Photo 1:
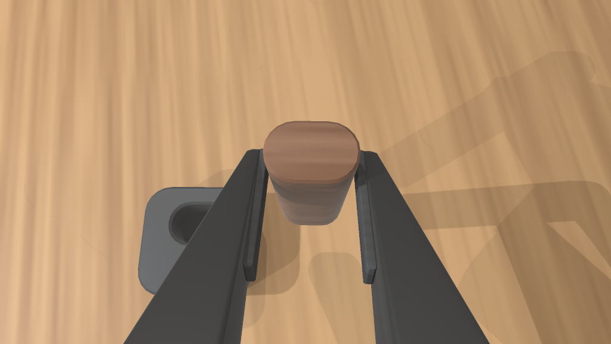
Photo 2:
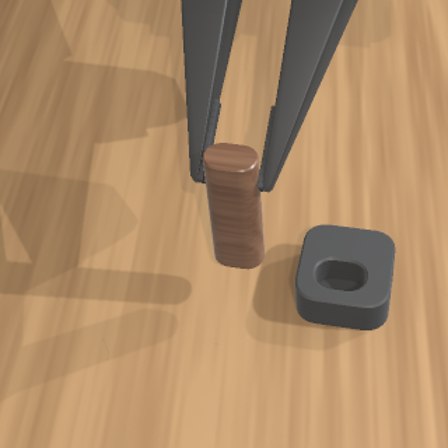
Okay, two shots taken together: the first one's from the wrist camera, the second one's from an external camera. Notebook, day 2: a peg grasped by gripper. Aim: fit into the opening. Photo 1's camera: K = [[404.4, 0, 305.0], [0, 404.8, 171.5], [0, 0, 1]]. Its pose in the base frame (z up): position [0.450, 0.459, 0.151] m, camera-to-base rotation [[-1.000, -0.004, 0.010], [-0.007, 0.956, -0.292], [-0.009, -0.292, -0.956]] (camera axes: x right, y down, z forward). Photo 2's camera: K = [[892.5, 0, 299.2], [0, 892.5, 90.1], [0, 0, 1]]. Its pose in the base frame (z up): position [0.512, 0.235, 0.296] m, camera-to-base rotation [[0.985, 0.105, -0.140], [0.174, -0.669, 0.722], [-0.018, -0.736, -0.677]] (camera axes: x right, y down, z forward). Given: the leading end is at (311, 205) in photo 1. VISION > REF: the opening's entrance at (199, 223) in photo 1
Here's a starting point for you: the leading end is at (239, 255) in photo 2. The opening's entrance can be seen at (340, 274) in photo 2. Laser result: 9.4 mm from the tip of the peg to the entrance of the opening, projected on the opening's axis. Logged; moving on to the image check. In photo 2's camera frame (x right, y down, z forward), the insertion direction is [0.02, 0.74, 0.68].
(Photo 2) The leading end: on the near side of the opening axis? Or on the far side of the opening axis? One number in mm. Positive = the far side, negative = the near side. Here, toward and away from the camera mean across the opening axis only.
4
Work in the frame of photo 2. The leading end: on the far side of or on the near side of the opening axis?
Far side
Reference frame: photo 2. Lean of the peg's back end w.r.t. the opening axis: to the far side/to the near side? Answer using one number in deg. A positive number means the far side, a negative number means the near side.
1
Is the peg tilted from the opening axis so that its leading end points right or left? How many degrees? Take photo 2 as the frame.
0°
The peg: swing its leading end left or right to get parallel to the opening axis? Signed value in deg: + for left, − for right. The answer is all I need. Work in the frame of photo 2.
0
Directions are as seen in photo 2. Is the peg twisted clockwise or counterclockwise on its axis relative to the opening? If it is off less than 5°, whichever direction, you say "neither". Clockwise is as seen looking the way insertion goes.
neither
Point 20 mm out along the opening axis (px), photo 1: (181, 211)
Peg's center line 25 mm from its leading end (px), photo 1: (311, 186)
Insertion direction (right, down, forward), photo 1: [0.01, 0.29, 0.96]
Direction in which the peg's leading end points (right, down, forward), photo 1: [0.01, 0.28, 0.96]
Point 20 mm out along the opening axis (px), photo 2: (341, 241)
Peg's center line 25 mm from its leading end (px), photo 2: (235, 211)
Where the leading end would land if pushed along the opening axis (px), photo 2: (241, 270)
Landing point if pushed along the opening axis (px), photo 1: (310, 211)
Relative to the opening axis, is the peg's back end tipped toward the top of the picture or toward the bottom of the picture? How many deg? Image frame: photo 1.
1° down
